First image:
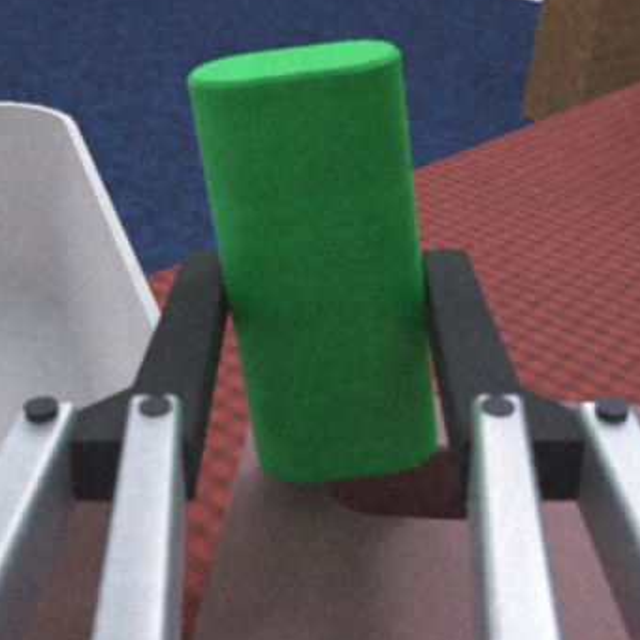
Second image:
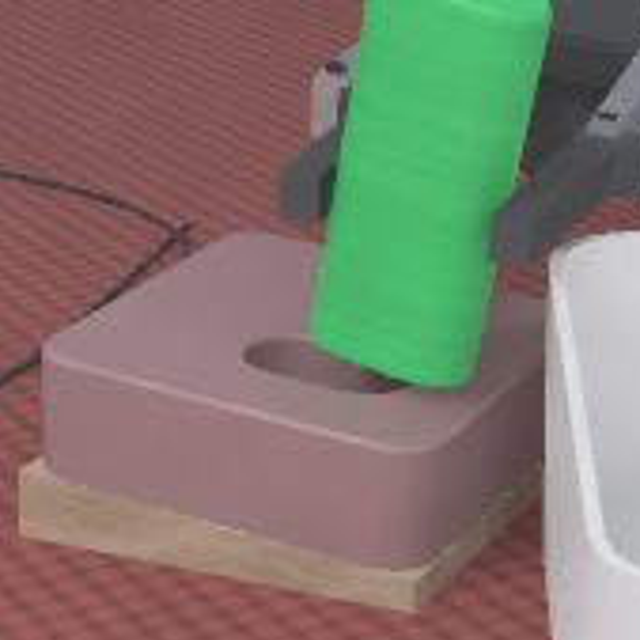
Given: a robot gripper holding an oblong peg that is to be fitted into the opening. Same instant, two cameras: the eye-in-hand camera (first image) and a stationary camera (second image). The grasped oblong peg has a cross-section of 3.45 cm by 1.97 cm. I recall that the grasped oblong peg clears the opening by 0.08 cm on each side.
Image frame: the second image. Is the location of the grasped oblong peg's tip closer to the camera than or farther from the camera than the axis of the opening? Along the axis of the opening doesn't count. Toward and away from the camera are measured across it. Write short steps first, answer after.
The second image: tip at (390, 355), opening at (328, 362)
The first image: tip at (347, 451), opening at (421, 479)
Let g be the gap along the axis, d the offset away from the second image's camera, and s the offset to the right in the second image
s ≈ 12.7 mm
In the second image it looks 2.3 mm out along the axis: 0.93 g + 0.38 d - 0.01 s = 2.3
In the first image it looks 4.3 mm out along the axis: 0.8 g - 0.53 d - 0.26 s = 4.3
Solving: g = 5.2 mm, d = -6.4 mm
So: closer
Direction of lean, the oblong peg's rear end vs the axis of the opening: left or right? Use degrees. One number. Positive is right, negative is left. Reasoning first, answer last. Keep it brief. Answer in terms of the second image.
Tip at (390, 355)
50 mm back along its center line: (437, 116)
If it were straight, that would be at (408, 107)
The difference has a component of 29.4 px right
At about 5.24 px/mm, that's 29.4 / 5.24 = 5.6 mm
Its rear end leans asin(5.6 / 50) = 6° that way, so its tip points left
So: 6
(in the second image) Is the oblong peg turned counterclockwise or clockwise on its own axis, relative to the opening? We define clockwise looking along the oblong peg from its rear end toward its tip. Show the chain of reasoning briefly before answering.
Across its tip, its midline runs from (318, 330) to (464, 380)
Matched to the opening, that would run from (320, 327) to (461, 383)
So it's rolled about 5° counterclockwise
So: counterclockwise
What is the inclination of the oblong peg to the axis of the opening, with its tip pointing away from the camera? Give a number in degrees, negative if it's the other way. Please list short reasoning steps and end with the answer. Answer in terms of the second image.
If it were straight, the oblong peg would be seen about 68° from end-on
It's seen about 65° from end-on
Its rear end leans 68 - 65 = 3° closer to the camera, so its tip points farther from the camera
So: 3
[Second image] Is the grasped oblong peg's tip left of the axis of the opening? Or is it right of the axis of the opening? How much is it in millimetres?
right, 12.7 mm
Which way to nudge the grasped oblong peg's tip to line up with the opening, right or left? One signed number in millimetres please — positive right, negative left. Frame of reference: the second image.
-12.7
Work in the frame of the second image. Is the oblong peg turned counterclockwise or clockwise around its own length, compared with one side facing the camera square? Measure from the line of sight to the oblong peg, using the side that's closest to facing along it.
clockwise
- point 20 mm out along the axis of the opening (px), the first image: (425, 389)
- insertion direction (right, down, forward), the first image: [0.00, 0.90, 0.43]
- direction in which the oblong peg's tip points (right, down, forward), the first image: [0.13, 0.90, 0.41]
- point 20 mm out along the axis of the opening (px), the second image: (333, 268)
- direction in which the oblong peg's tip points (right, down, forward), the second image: [-0.19, 0.76, 0.62]
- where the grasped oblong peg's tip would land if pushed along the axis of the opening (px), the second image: (389, 379)
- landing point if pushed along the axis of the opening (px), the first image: (347, 473)
